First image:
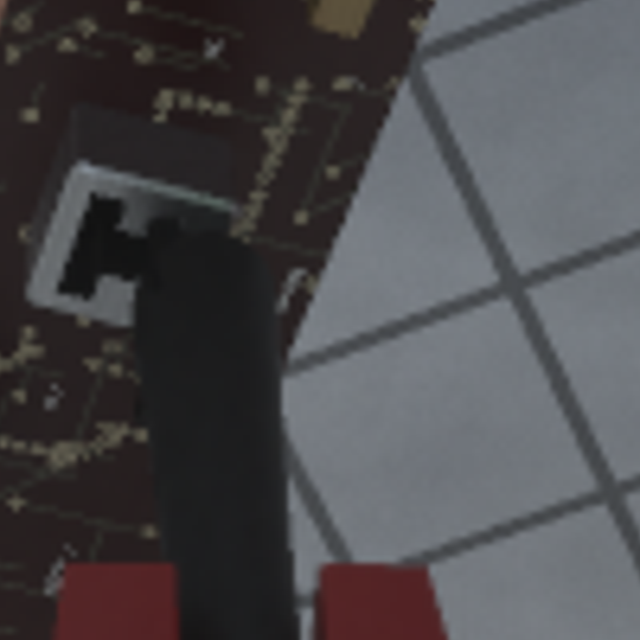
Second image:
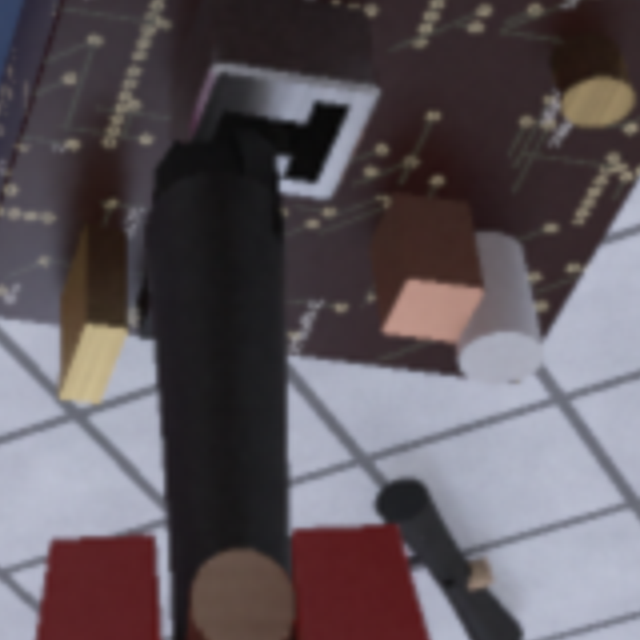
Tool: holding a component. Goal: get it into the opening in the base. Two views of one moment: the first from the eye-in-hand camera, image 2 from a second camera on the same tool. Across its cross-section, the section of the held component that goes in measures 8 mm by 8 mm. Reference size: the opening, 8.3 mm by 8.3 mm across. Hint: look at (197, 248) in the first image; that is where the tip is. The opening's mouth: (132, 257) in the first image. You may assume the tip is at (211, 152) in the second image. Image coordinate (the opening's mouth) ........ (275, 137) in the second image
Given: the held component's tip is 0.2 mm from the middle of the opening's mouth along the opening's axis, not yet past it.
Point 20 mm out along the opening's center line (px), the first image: (136, 486)
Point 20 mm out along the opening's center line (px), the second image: (302, 410)
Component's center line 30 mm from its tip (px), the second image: (231, 599)
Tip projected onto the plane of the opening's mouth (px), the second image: (211, 149)
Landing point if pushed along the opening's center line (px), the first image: (197, 246)
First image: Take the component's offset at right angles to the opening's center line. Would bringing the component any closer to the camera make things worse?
Yes
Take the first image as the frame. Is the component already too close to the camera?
Yes
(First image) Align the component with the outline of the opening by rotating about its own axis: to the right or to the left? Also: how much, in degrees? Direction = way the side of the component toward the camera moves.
Right, 12°
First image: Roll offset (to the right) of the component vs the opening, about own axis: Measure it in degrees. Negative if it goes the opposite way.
-12
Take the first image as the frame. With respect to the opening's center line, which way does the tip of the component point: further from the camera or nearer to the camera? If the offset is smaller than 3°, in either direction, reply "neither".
neither
